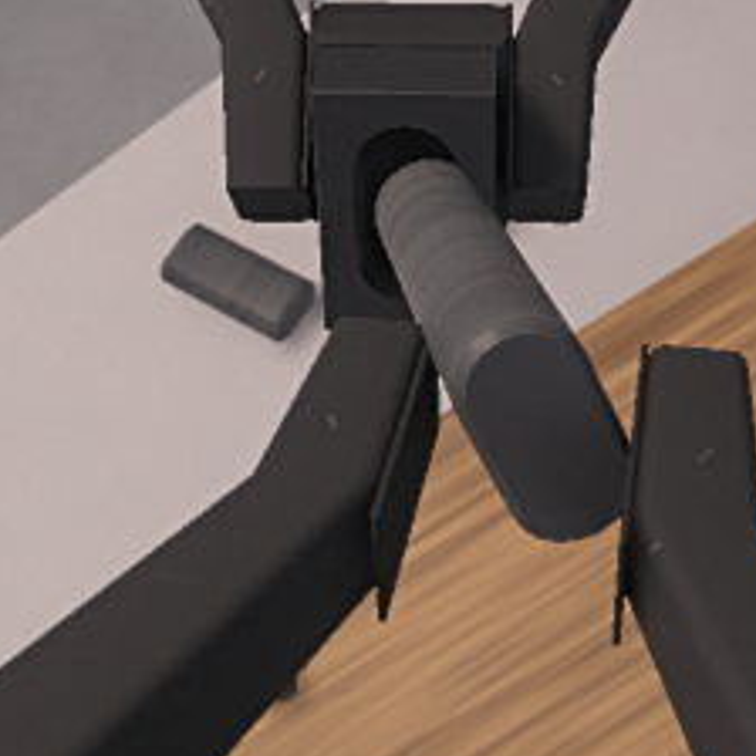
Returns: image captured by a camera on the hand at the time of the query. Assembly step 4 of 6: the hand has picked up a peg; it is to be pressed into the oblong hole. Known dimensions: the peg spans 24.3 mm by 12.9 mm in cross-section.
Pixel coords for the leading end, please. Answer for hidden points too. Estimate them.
(448, 249)

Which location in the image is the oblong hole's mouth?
(407, 217)

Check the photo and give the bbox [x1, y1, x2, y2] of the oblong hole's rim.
[352, 128, 460, 300]

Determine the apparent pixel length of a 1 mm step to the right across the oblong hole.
7.9

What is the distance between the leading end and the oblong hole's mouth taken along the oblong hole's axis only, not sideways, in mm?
9.4

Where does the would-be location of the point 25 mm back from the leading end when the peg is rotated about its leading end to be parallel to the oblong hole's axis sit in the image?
(443, 358)

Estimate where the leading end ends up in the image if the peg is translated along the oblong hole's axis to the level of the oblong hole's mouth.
(450, 214)

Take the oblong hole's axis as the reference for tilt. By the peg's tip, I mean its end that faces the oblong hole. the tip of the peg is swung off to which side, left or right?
left

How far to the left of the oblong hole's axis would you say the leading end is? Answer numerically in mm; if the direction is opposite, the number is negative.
-5.4

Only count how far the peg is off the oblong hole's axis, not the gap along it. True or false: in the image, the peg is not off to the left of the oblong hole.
True

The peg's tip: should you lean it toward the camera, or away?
toward

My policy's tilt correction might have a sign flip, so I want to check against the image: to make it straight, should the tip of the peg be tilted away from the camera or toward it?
The tip should be tilted toward the camera.

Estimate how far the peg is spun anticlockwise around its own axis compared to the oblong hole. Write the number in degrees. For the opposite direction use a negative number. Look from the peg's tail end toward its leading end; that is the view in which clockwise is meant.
+24.4

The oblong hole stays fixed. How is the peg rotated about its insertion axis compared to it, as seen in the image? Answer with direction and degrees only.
counterclockwise 24.4 degrees

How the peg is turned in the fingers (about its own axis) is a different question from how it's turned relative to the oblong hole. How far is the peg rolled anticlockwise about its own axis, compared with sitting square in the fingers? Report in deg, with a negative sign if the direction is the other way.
+27.0

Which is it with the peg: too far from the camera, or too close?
Too close to the camera, 0.9 mm.
